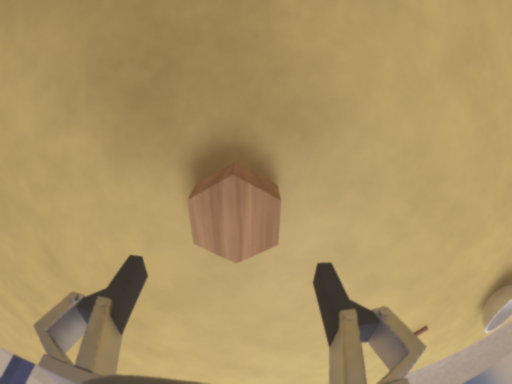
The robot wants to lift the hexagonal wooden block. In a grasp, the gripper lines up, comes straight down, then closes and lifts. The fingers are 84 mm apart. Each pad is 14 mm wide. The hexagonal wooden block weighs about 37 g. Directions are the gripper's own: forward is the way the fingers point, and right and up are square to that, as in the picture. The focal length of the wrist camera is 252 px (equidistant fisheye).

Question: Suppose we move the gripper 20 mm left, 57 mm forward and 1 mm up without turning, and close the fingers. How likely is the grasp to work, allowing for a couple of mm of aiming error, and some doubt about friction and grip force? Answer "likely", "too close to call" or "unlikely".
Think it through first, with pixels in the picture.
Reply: Open fingertips: [147, 209] and [268, 214]
Their height above the table: 10 mm
Way in: a finger hits the hexagonal wooden block at [270, 215].
Answer: unlikely

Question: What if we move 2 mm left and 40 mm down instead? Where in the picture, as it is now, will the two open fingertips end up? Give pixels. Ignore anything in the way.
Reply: [158, 315] and [299, 322]

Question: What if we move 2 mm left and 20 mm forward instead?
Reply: [154, 243] and [304, 249]
